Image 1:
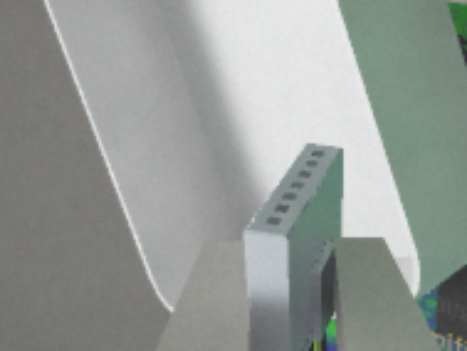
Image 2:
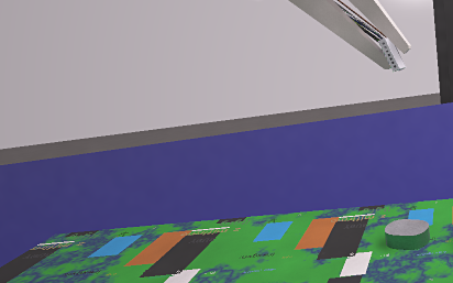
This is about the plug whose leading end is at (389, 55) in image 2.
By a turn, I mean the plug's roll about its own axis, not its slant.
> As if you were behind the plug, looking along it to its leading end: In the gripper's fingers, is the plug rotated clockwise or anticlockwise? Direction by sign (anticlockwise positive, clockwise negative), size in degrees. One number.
20
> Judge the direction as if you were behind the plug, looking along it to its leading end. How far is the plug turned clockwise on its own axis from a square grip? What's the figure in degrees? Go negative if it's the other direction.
-20
